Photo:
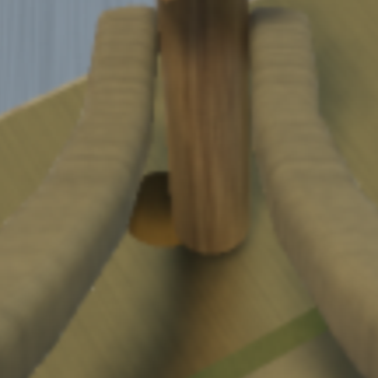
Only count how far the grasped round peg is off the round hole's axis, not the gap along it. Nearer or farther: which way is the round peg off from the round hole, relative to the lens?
Nearer
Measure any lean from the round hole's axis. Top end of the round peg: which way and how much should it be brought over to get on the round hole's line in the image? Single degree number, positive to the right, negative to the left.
2°
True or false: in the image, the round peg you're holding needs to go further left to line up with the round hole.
True
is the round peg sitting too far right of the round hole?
yes
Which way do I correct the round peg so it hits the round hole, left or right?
left
